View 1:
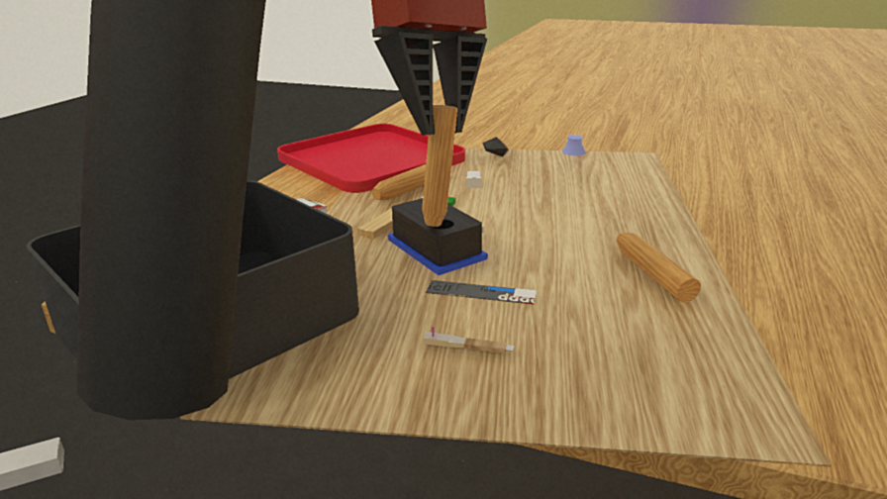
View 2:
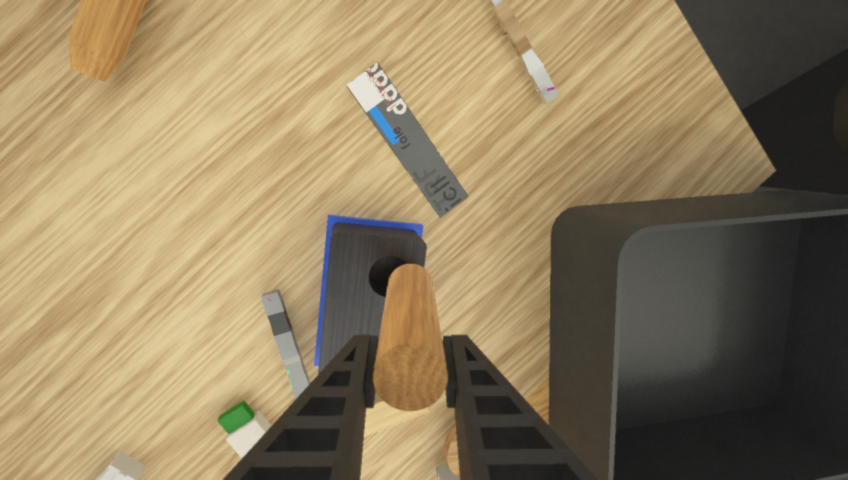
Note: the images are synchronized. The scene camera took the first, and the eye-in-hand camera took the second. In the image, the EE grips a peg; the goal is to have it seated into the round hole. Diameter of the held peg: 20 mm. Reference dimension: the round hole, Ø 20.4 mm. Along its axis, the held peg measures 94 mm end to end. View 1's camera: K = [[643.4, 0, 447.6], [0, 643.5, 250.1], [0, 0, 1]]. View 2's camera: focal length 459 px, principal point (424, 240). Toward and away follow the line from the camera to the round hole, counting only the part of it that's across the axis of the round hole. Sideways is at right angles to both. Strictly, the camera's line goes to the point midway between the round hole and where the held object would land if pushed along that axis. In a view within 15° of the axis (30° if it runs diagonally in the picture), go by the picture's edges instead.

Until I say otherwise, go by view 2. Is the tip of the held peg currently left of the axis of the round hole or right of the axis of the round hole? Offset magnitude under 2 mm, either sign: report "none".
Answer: right
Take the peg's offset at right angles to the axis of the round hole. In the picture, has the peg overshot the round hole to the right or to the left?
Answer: It has overshot to the right.
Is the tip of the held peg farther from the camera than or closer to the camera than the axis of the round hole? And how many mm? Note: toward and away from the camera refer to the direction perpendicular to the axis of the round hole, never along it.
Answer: 4 mm farther
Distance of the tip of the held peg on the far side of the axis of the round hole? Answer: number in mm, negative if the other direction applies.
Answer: 4
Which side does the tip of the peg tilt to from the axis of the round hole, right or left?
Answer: right
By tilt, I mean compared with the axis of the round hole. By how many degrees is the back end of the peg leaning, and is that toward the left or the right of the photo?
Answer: 8°, toward the left.
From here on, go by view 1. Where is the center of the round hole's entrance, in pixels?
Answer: (441, 224)
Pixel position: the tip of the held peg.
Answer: (433, 223)
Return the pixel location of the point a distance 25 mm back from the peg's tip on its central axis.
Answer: (435, 194)
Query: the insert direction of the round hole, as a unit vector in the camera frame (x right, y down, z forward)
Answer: [0.01, 0.90, 0.45]
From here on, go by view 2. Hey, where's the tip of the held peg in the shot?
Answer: (410, 277)
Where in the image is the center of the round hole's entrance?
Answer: (390, 276)
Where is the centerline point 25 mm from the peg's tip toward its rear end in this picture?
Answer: (410, 295)
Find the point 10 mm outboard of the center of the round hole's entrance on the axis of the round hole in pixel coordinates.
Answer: (392, 283)
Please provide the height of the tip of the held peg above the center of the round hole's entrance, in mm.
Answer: 3
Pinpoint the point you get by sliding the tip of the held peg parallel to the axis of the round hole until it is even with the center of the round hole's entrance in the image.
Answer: (409, 275)
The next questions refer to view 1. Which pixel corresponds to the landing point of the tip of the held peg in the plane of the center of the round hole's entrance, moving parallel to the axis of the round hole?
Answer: (433, 227)
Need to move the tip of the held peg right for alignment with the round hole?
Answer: yes
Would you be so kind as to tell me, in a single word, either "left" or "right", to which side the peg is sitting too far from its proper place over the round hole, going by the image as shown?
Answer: left
